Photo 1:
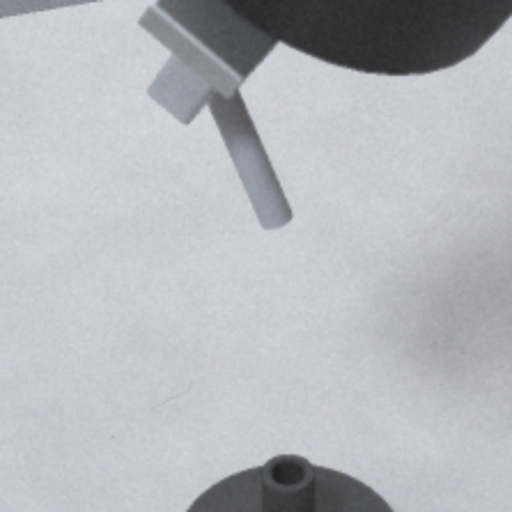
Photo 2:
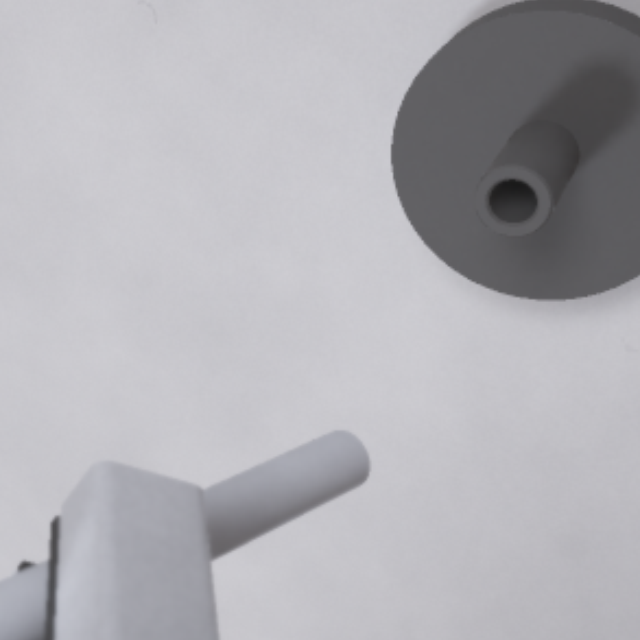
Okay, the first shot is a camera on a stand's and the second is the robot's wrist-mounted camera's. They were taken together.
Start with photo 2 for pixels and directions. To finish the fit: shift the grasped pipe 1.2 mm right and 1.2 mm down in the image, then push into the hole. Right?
No. That move goes the wrong way. Swing the grasped pipe's back end 19 degrees right and 8 degrees down in the image, pivoting on its leading end. Move the grasped pipe 1.2 mm right and 1.2 mm up in the image. Then push it straight in.
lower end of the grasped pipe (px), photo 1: (277,220)
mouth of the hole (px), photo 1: (288,472)
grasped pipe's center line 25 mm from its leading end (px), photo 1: (233,120)
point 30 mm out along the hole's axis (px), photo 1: (286,376)
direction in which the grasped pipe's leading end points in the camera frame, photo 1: [0.39, 0.79, 0.47]
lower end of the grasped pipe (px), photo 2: (345,458)
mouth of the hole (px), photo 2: (512,202)
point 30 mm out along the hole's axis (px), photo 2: (462,282)
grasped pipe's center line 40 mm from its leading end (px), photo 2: (79,586)
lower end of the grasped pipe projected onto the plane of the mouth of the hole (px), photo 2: (503,208)
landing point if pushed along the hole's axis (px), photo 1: (283,476)
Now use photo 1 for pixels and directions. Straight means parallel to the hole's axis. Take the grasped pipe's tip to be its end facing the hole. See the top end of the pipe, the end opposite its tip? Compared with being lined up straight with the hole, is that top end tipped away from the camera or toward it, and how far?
Away from the camera, 8 degrees.
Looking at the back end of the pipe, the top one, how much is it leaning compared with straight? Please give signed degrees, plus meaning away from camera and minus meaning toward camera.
+8°
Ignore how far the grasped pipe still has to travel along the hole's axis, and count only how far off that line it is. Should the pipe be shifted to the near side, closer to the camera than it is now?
No
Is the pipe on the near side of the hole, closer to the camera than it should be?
Yes
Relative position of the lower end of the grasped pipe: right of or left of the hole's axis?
left
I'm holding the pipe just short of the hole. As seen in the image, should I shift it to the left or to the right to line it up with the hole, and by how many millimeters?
To the right, 1.2 mm
